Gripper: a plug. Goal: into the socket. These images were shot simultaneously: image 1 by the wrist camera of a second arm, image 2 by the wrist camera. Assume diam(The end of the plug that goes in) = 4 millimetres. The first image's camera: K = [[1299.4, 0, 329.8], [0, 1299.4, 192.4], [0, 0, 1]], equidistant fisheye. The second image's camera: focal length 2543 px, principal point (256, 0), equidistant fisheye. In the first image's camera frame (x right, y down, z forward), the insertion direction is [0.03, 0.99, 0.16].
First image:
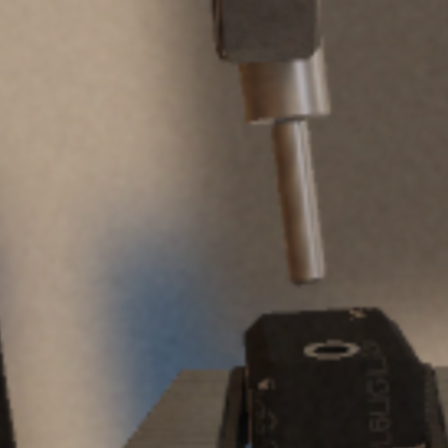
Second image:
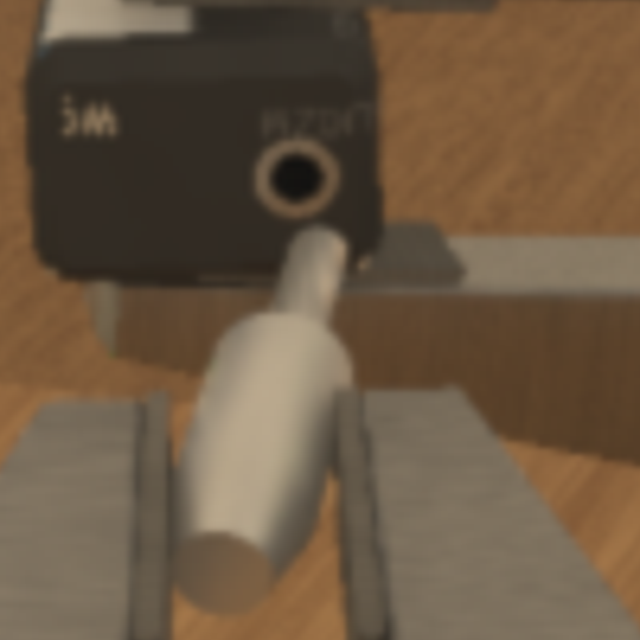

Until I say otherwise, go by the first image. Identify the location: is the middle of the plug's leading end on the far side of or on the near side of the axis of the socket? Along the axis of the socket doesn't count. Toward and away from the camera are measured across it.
Near side
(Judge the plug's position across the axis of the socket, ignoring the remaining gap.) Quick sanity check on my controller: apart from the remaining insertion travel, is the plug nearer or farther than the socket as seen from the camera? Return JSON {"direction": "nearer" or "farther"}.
{"direction": "nearer"}
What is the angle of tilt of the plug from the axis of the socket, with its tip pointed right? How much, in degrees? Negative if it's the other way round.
5
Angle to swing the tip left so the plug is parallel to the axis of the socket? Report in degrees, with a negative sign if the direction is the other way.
5
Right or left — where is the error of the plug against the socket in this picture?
Left
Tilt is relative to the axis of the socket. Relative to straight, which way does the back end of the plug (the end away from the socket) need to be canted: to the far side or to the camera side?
Camera side
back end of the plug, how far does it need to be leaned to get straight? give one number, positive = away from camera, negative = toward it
-10°
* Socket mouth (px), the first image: (331, 350)
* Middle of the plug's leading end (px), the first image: (308, 283)
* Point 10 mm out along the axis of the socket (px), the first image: (328, 262)
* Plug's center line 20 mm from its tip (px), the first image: (285, 100)
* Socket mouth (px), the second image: (296, 177)
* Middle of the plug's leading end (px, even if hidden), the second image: (319, 248)
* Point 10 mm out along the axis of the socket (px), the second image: (301, 229)
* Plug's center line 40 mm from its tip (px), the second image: (225, 562)
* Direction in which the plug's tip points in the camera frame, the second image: [0.16, -0.37, 0.92]
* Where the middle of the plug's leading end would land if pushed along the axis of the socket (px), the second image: (315, 206)
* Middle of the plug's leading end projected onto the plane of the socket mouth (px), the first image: (311, 355)
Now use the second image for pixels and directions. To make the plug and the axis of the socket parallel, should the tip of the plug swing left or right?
Left
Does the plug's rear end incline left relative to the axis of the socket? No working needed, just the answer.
Yes
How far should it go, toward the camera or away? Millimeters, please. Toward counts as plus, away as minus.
+2.4 mm
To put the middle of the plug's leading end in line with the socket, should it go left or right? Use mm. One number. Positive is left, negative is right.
1.2
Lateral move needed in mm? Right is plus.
-1.2 mm
